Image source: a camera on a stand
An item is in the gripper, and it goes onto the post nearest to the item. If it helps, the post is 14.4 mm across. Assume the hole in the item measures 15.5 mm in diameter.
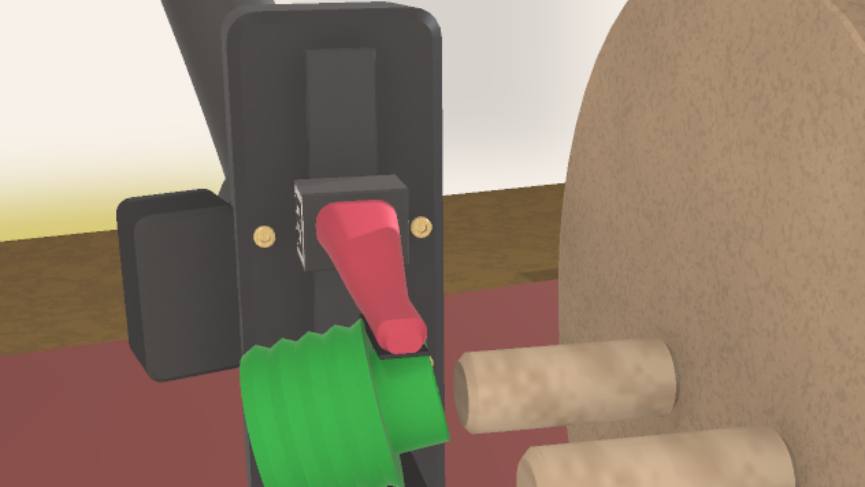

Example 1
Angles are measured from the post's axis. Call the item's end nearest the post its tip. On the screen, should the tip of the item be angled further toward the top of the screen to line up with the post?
No
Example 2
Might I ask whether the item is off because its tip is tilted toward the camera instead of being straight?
Yes
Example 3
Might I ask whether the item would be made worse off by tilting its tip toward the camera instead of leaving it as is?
Yes
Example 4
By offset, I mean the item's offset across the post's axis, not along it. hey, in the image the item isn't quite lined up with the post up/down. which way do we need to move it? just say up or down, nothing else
down
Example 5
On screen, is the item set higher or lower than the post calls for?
higher
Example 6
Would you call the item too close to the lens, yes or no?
No
